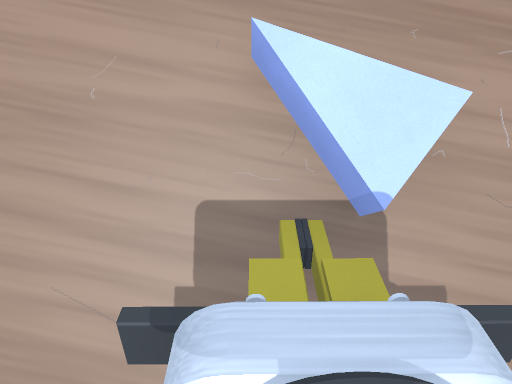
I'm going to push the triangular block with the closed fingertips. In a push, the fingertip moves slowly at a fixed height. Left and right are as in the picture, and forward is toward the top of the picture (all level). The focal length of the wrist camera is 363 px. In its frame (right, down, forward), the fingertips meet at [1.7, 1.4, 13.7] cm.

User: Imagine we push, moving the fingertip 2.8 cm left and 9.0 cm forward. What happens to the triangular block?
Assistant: It slides along with almost no turn.

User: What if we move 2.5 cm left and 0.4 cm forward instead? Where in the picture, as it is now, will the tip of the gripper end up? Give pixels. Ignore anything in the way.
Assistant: [234, 217]
